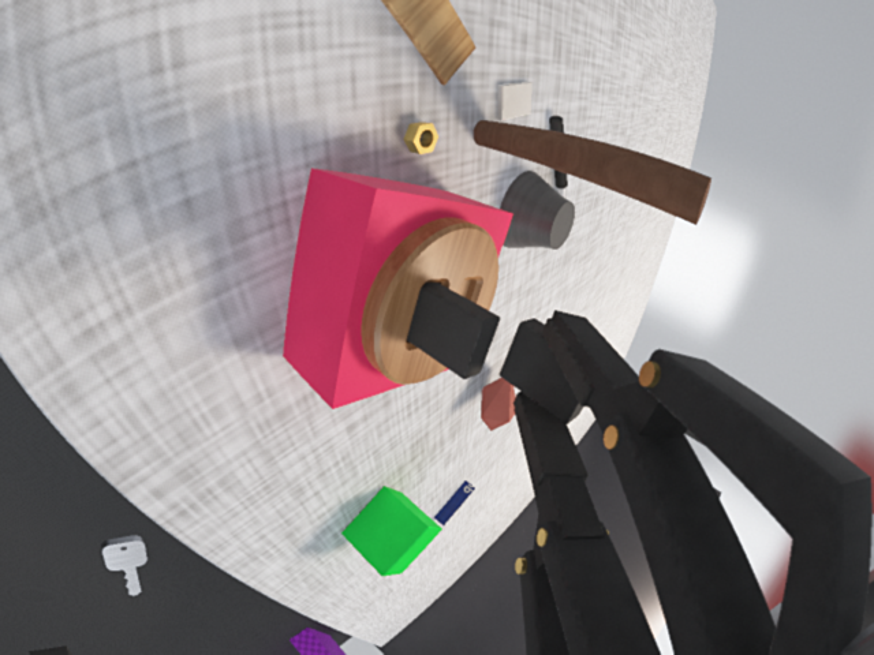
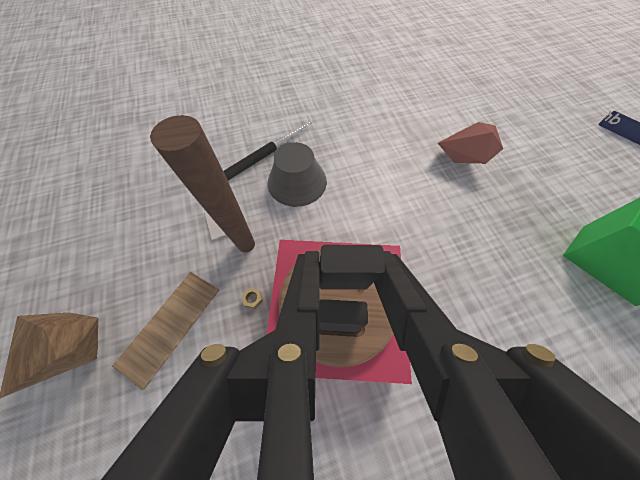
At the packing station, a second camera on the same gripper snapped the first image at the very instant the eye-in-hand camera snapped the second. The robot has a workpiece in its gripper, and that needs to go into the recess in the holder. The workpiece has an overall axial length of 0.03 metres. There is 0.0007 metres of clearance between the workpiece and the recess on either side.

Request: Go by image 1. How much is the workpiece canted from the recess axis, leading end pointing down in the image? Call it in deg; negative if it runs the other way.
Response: -3
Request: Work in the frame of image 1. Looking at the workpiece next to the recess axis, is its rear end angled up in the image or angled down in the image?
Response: down
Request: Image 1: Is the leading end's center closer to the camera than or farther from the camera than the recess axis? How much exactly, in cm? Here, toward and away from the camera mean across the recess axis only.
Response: closer, 0.7 cm
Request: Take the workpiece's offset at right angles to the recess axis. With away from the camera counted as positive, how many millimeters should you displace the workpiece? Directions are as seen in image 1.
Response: 7 mm
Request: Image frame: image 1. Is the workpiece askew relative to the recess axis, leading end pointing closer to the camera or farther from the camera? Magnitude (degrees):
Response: farther, 3°
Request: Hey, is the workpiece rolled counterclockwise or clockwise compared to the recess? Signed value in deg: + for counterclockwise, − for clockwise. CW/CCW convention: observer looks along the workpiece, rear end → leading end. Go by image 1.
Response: 3
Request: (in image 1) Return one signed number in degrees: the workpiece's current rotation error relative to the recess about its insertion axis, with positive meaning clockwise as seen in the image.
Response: -3
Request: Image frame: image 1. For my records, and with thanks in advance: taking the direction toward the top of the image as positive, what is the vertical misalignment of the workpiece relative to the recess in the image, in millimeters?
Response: -3 mm
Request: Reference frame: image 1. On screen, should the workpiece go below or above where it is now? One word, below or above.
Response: above
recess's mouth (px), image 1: (464, 308)
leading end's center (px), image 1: (516, 346)
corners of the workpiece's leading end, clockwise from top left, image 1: (519, 321), (535, 316), (514, 369), (497, 376)
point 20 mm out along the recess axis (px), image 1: (503, 331)
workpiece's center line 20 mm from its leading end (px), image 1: (562, 377)
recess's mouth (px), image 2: (340, 280)
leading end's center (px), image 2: (343, 278)
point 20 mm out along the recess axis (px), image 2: (343, 269)
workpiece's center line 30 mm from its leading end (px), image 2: (352, 258)
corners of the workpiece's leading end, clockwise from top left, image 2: (319, 267), (366, 267), (368, 289), (319, 289)
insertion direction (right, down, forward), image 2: [0.00, 0.43, 0.90]
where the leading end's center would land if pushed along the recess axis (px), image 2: (339, 294)
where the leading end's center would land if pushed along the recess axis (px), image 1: (452, 309)
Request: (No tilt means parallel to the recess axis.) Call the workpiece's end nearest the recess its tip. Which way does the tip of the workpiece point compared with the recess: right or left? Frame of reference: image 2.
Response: Left
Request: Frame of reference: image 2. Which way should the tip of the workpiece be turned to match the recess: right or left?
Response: Right
